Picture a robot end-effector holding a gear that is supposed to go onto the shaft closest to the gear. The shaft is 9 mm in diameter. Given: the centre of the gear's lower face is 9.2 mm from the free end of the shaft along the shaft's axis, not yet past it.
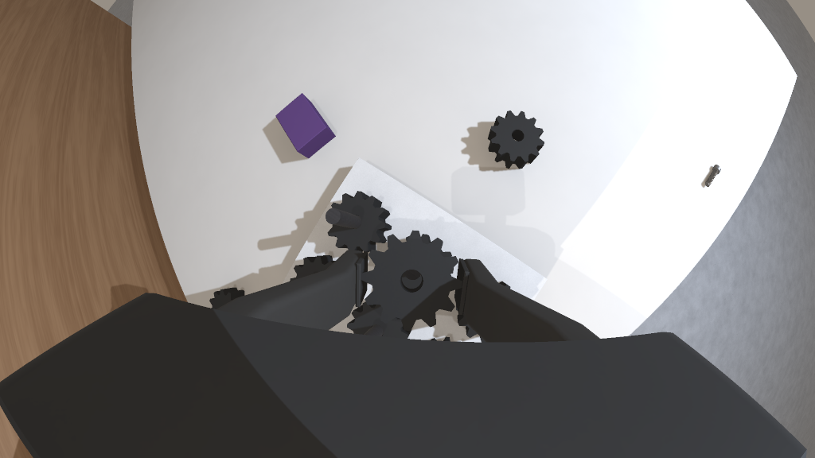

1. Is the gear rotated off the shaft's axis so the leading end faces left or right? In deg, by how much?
7.5° left

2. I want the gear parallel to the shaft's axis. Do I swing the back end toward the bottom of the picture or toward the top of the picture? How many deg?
3.3° down

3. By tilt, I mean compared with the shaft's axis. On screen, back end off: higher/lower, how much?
Higher, 3.3°

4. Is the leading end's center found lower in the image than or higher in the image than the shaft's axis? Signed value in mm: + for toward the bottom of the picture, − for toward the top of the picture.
2.9

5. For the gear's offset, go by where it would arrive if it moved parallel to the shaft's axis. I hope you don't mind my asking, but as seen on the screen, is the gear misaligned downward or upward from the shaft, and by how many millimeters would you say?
Downward, 2.9 mm
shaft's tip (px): (412, 271)
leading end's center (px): (411, 278)
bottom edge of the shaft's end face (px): (412, 280)
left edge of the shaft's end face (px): (404, 271)
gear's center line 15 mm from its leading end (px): (411, 280)
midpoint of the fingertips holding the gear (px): (412, 275)
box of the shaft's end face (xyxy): [404, 262, 421, 280]
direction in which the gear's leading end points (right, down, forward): [0.01, 0.12, 0.99]
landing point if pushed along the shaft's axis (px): (414, 277)
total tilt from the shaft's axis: 8.2°
